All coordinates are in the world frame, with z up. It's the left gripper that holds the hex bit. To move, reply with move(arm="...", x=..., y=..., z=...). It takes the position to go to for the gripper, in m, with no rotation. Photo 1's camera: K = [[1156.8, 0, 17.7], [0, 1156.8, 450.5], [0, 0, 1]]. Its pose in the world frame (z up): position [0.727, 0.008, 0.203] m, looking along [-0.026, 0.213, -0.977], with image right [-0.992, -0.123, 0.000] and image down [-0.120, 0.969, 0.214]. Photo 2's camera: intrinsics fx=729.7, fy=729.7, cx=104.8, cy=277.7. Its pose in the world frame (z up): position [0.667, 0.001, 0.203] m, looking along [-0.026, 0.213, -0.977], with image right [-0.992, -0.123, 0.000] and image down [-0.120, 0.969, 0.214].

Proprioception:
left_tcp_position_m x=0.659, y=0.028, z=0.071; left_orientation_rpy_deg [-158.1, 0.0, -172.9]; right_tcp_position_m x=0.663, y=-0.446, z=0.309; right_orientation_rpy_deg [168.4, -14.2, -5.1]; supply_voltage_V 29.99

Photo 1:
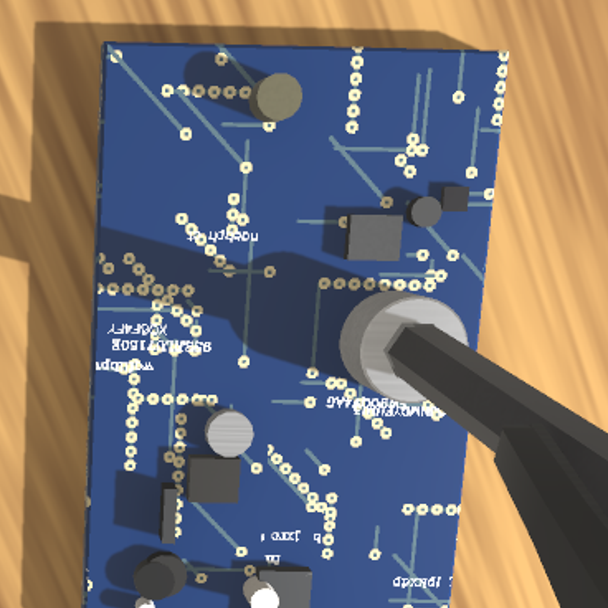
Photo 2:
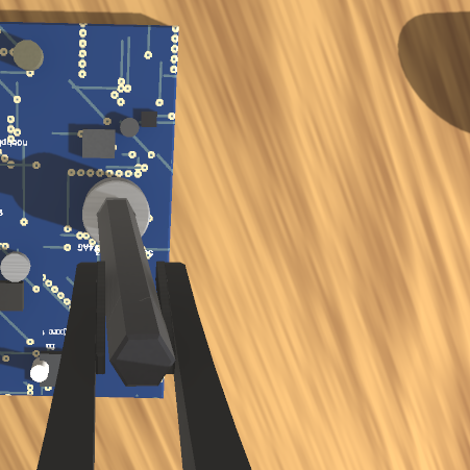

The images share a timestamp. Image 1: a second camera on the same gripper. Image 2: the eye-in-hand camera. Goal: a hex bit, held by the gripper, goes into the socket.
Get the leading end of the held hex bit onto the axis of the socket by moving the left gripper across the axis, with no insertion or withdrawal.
move(arm="left", x=0.659, y=0.028, z=0.071)
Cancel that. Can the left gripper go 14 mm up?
move(arm="left", x=0.659, y=0.028, z=0.085)
